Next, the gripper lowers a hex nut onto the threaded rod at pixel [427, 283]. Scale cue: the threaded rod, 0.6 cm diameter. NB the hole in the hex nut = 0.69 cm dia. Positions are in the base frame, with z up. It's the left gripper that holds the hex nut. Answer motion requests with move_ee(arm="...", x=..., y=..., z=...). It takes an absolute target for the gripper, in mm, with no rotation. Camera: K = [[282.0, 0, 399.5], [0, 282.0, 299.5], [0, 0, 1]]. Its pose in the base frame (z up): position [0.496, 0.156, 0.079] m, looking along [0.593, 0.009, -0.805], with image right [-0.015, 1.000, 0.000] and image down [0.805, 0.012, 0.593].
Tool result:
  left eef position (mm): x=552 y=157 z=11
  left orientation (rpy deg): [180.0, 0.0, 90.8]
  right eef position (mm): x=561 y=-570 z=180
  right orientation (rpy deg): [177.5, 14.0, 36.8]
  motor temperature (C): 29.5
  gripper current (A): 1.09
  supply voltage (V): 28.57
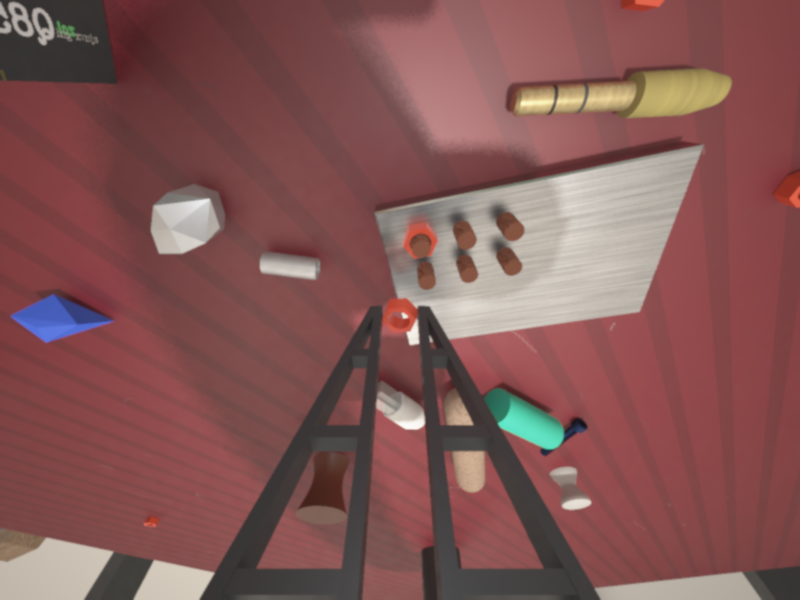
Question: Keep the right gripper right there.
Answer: move_ee(arm="right", x=561, y=-570, z=180)
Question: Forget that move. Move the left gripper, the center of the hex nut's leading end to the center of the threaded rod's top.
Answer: move_ee(arm="left", x=546, y=165, z=4)
